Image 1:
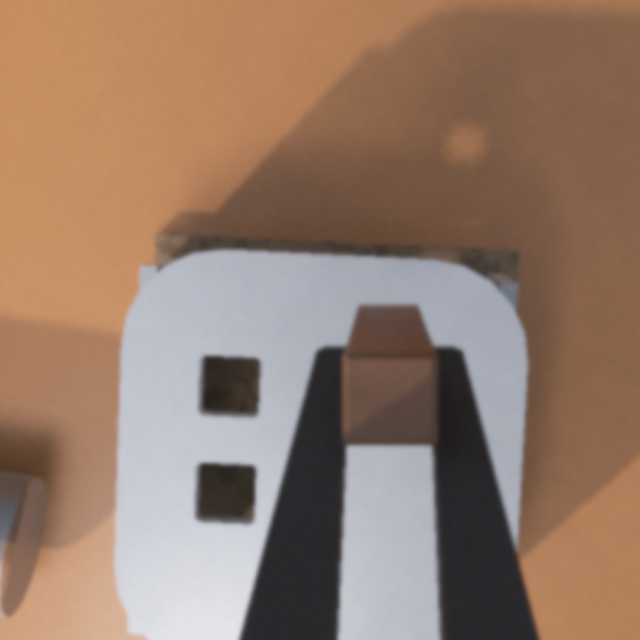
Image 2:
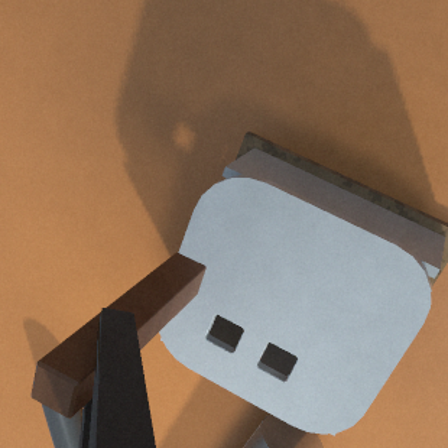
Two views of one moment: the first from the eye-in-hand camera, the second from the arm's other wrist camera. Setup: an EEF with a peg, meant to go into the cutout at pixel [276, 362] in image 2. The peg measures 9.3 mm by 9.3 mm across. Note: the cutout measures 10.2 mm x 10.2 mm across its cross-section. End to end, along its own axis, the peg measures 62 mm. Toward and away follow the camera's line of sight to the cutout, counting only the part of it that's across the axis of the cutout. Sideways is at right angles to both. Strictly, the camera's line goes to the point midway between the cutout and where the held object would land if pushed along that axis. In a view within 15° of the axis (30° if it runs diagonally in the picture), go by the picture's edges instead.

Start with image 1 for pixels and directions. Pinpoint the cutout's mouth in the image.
(225, 493)

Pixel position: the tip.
(388, 334)

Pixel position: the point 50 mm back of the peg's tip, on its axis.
(389, 382)

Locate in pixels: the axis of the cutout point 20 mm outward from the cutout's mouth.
(208, 525)

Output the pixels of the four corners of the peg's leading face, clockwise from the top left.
(361, 308), (415, 308), (415, 361), (361, 361)

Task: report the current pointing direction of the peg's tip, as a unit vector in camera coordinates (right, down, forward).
[0.01, -0.06, 1.00]

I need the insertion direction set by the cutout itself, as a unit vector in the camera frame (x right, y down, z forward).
[0.01, -0.07, 1.00]

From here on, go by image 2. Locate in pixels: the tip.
(187, 273)

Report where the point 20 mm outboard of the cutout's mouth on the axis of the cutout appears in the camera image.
(257, 396)

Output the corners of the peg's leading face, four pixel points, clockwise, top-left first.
(178, 253), (205, 266), (196, 291), (170, 279)

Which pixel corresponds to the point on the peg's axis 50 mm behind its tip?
(87, 361)

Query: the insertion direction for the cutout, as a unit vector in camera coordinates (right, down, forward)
[0.39, -0.40, 0.83]

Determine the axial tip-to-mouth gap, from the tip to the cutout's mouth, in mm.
22.2 mm

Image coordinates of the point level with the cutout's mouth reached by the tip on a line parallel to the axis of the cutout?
(216, 245)

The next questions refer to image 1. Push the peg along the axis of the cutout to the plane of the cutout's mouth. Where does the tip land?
(388, 319)

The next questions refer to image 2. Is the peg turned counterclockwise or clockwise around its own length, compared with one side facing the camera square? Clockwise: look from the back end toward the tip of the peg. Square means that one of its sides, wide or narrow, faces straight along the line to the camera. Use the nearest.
Counterclockwise

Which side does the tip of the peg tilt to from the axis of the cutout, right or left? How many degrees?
Right, 1 degree

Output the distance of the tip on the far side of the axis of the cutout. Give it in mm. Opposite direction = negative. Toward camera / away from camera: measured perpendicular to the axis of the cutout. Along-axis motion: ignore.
-19.5

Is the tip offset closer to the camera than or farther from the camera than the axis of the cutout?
Closer
